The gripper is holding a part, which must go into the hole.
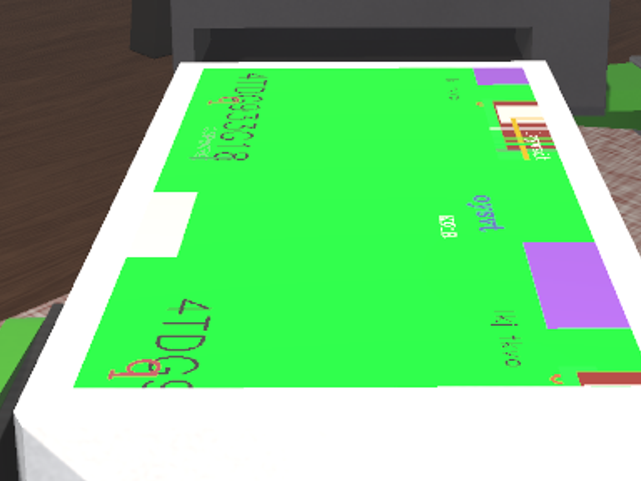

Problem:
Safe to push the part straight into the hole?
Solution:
Yes. It's lined up and straight, so guide it straight in.
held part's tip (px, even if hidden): (363, 84)
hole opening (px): (363, 52)
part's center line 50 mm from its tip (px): (363, 191)
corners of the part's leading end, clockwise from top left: (187, 66), (539, 65), (537, 103), (188, 104)
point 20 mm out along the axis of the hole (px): (363, 83)
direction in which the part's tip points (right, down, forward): [-0.01, -0.24, 0.97]
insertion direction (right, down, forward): [-0.01, -0.24, 0.97]
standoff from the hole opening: 21 mm
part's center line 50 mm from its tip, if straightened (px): (363, 191)
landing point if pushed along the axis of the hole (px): (363, 52)
